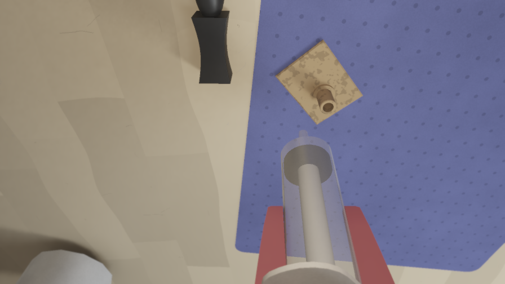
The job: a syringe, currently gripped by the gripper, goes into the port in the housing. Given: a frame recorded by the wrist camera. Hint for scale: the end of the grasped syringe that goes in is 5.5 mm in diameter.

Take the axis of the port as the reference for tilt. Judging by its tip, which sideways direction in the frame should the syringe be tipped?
Left

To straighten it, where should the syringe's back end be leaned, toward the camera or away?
It should be leaned toward the camera.

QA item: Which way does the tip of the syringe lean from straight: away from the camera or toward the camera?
The tip leans 5° toward the camera.

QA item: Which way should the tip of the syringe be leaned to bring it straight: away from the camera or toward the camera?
The tip should be leaned 5° away from the camera.

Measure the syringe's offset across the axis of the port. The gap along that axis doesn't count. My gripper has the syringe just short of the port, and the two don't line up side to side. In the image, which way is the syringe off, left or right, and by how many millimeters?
Left, 16 mm
